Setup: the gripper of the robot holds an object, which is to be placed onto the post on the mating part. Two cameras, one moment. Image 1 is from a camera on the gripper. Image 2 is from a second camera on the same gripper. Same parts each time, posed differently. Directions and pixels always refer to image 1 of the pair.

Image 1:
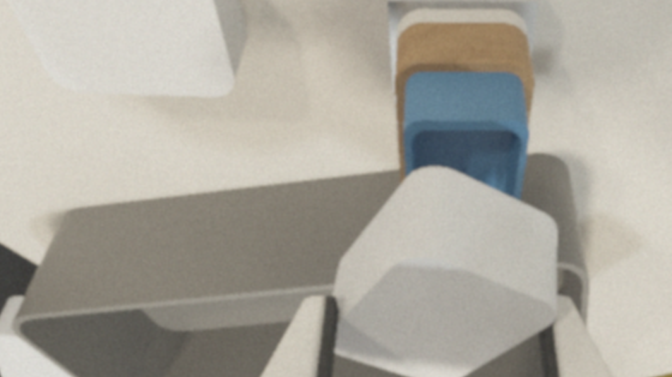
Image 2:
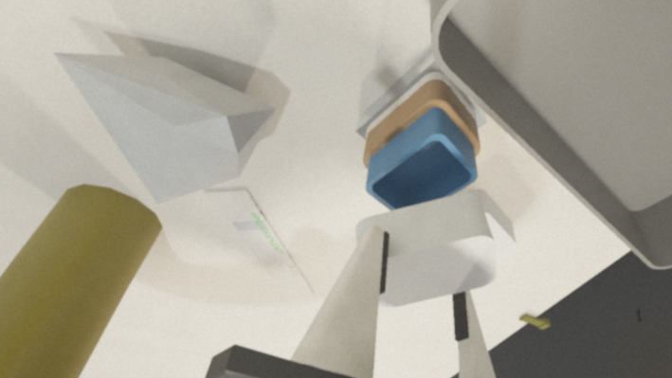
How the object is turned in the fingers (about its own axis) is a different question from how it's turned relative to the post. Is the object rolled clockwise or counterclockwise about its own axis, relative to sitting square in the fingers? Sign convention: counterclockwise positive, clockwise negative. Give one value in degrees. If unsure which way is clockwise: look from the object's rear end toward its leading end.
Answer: -29
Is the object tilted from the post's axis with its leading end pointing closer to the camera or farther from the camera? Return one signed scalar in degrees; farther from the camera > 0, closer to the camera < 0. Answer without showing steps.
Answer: -6
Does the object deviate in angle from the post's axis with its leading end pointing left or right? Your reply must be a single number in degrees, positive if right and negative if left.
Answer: 6
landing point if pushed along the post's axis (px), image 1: (440, 180)

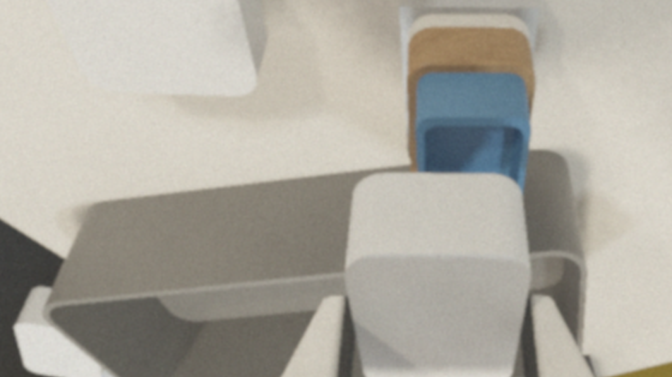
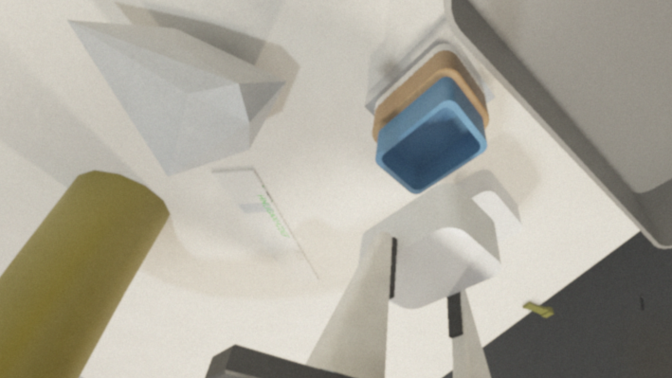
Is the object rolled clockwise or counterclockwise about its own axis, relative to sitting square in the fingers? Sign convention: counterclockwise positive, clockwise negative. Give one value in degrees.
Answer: 0
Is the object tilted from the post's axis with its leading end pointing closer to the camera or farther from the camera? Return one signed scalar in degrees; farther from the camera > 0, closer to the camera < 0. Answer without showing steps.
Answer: 0
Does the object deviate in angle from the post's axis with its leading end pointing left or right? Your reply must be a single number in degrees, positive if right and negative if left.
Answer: 0
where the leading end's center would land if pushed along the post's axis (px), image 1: (437, 155)

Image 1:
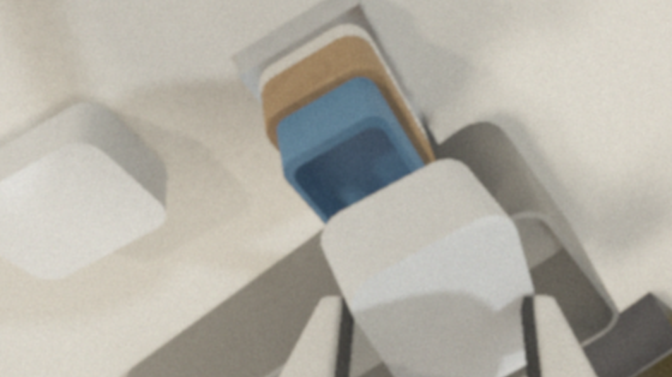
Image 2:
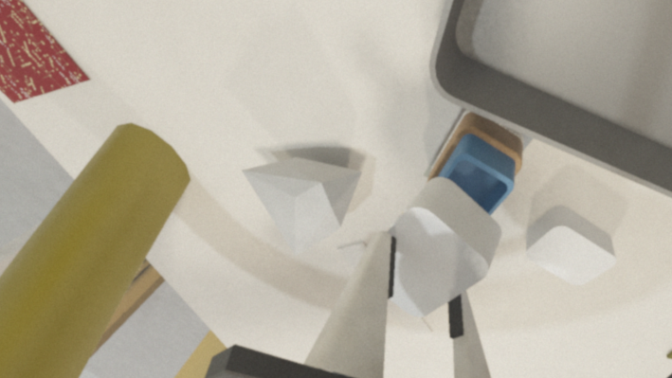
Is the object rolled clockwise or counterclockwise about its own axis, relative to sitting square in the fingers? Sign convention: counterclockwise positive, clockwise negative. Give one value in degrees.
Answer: 18
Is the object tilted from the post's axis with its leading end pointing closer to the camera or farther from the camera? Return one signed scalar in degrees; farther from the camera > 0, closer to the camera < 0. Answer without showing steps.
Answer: 3
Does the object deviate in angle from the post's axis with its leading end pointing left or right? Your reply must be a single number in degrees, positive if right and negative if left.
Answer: -9
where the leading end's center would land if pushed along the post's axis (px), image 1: (397, 185)

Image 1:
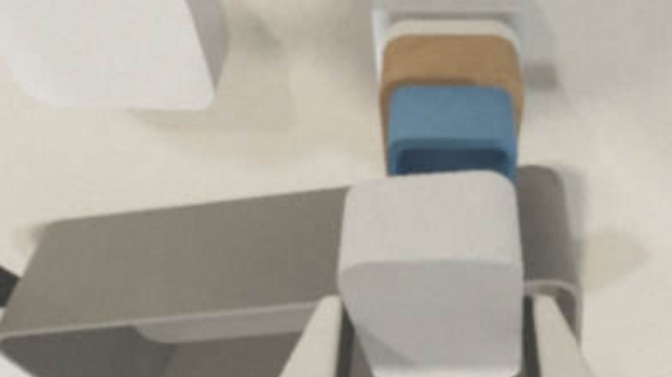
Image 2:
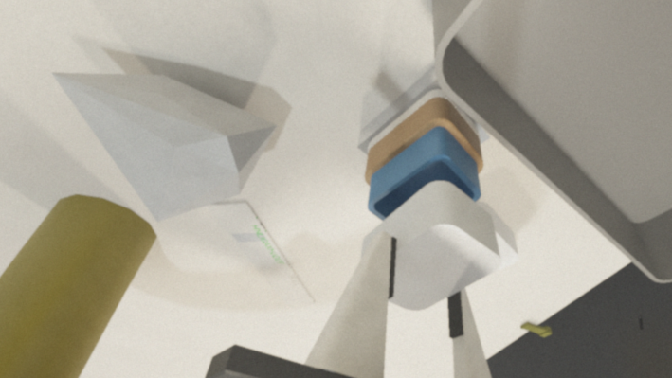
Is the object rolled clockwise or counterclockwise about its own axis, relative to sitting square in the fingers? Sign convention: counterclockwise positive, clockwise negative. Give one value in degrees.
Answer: 6
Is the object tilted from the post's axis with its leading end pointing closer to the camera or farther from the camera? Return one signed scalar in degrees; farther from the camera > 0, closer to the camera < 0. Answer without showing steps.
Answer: -2
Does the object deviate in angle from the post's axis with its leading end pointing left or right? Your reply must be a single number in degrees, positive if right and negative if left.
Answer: 0
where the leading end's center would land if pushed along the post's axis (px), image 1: (438, 206)

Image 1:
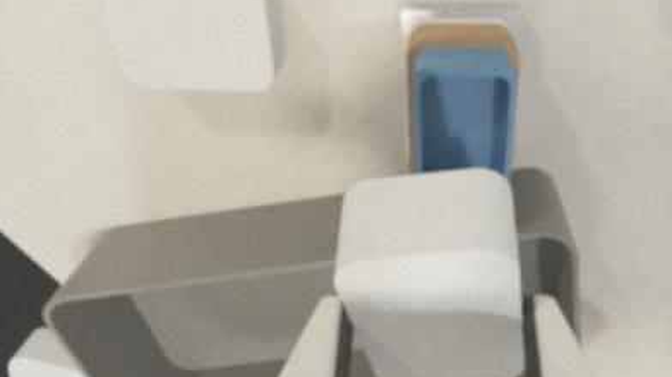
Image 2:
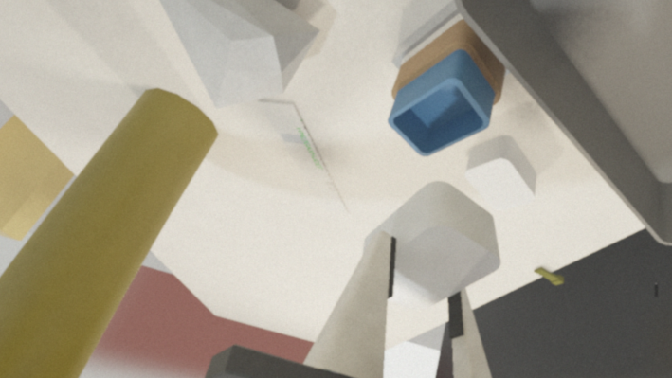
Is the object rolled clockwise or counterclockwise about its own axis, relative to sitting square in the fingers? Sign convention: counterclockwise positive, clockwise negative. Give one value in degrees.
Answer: 8
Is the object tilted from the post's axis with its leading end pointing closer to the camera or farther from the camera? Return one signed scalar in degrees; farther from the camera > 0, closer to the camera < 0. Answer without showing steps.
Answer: -16
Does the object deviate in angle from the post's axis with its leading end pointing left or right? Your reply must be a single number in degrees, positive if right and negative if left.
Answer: 1
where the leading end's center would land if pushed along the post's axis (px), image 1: (438, 151)

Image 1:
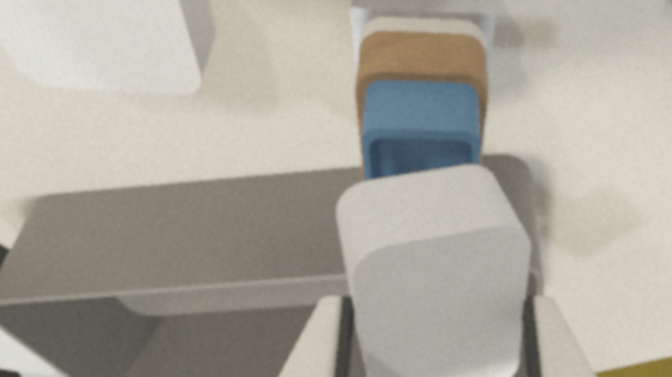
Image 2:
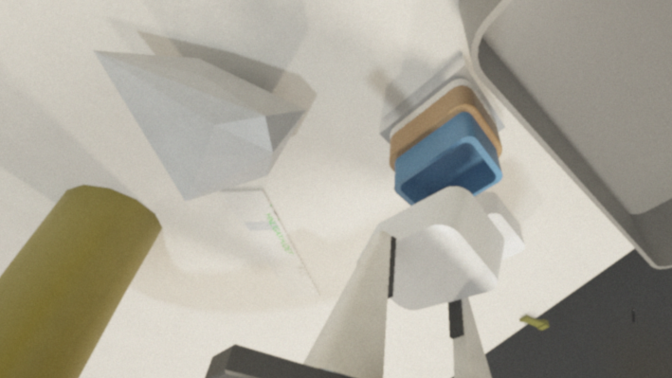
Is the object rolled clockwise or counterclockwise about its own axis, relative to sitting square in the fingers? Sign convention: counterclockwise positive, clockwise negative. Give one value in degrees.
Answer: 1
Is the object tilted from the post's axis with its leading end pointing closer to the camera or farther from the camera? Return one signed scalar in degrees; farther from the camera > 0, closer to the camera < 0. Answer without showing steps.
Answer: 11
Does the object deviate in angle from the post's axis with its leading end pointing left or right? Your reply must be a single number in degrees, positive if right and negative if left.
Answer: -14
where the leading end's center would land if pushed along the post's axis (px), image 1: (423, 176)
